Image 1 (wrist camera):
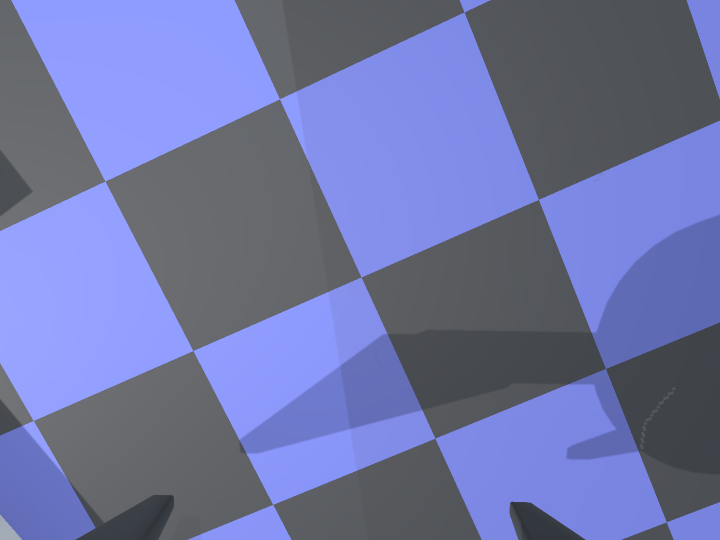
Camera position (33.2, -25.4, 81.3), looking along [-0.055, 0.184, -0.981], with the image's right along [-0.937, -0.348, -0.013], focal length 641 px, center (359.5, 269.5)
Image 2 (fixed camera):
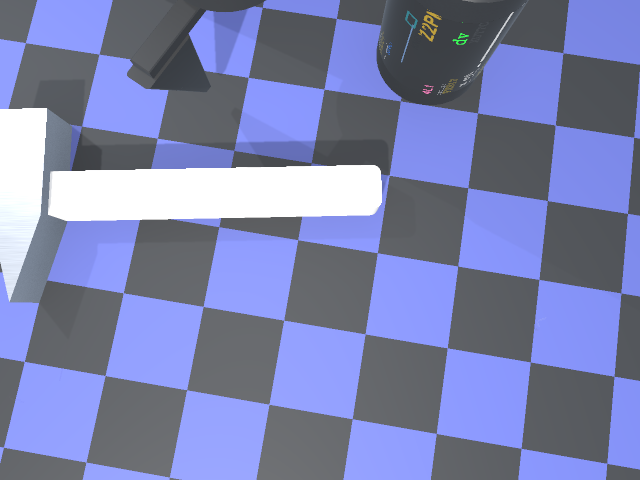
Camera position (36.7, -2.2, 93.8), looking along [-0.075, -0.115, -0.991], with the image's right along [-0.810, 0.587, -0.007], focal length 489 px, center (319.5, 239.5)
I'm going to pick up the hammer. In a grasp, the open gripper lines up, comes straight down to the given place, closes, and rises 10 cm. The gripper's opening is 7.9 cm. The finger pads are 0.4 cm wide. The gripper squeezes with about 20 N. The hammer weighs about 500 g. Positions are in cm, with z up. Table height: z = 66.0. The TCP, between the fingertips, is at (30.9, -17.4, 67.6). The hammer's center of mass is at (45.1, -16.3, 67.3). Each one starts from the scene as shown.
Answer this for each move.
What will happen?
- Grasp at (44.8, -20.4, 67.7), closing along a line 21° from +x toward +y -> It slips out as the fingers close.
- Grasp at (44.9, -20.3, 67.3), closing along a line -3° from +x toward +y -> It slips out as the fingers close.
